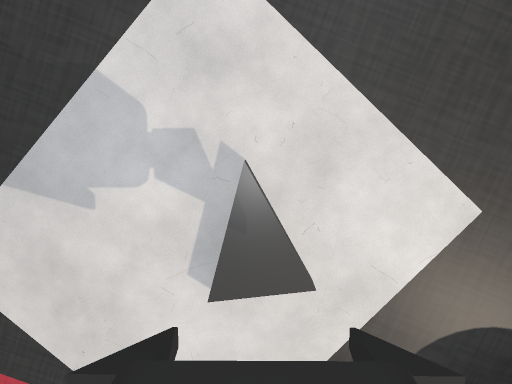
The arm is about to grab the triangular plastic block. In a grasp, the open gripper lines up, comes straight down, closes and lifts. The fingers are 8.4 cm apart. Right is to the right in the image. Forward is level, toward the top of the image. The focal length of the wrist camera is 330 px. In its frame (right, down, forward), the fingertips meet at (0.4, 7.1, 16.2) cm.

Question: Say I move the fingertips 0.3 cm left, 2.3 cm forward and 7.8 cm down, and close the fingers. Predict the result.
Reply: It's held firmly, and lifts cleanly.

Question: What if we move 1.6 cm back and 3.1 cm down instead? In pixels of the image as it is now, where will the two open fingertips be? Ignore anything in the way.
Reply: (192, 331) and (334, 331)

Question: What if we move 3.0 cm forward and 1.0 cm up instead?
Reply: (170, 286) and (357, 286)

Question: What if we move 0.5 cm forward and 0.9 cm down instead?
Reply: (182, 318) and (344, 318)

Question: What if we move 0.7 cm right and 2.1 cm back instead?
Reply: (193, 376) and (362, 377)
